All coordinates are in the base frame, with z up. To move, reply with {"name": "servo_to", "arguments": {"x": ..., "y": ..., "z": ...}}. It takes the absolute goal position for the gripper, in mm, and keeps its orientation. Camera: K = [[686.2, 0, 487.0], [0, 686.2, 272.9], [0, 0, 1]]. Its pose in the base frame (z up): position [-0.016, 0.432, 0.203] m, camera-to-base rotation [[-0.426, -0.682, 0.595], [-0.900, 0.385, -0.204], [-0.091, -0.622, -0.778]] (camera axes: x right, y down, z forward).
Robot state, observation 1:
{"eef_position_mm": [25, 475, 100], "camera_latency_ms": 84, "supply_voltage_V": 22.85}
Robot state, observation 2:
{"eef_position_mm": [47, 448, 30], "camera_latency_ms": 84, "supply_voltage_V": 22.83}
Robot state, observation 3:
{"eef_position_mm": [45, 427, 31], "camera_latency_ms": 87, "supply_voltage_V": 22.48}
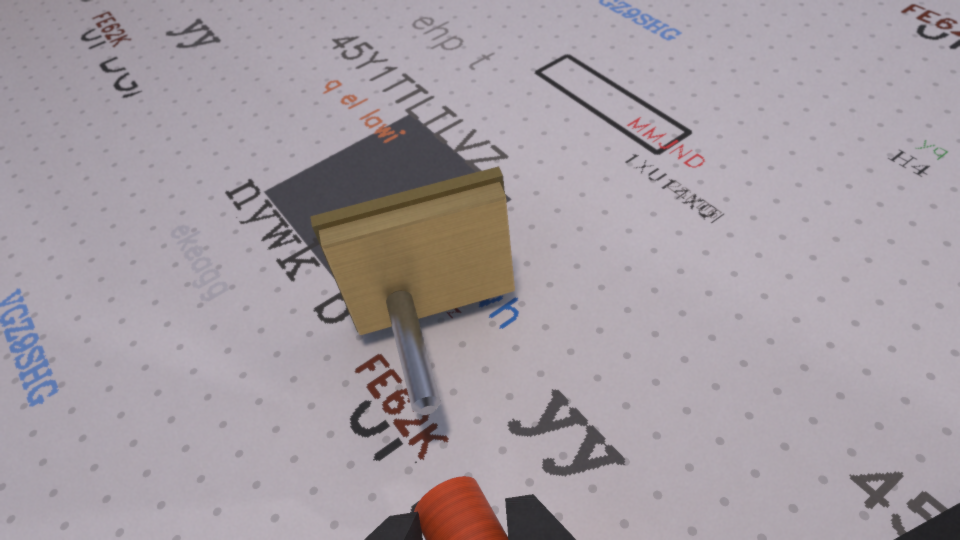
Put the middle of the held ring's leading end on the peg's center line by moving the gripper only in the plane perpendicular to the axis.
{"name": "servo_to", "arguments": {"x": 45, "y": 426, "z": 25}}

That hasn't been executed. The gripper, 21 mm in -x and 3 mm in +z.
{"name": "servo_to", "arguments": {"x": 24, "y": 427, "z": 34}}

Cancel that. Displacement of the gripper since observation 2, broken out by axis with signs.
[-2, -21, 1]
